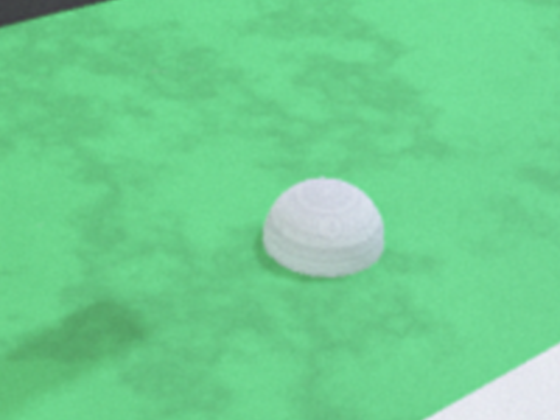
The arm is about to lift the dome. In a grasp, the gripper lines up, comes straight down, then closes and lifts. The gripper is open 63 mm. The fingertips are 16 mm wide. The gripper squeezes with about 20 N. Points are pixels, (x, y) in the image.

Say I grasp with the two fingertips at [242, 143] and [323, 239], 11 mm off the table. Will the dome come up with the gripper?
No.
